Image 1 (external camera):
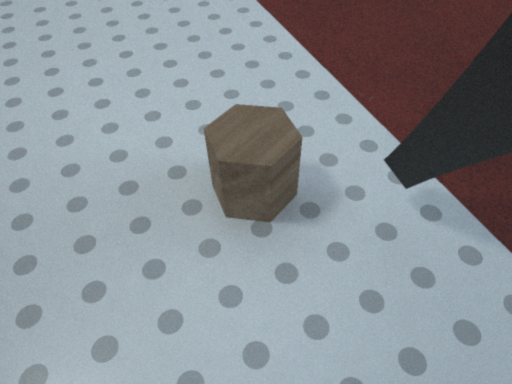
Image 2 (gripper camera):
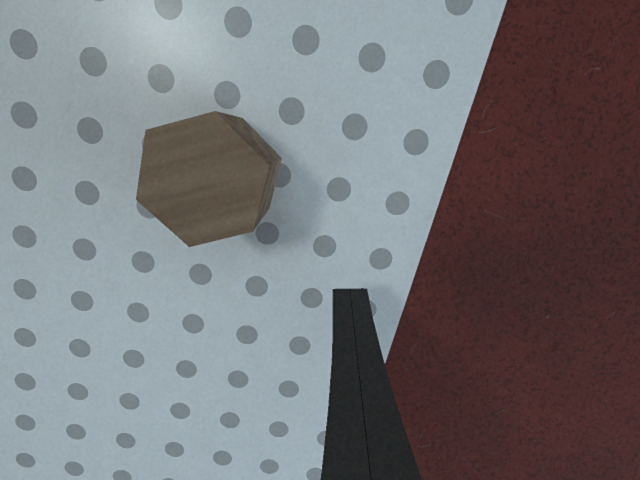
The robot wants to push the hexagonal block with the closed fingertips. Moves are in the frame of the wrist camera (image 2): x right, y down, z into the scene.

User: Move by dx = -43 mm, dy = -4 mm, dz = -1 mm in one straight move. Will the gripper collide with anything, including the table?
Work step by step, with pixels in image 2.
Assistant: Path of the gripper's tip: [348, 299] to [235, 289]
Height above the table: 22 mm to 22 mm
Nothing is in the way.
Answer: No.
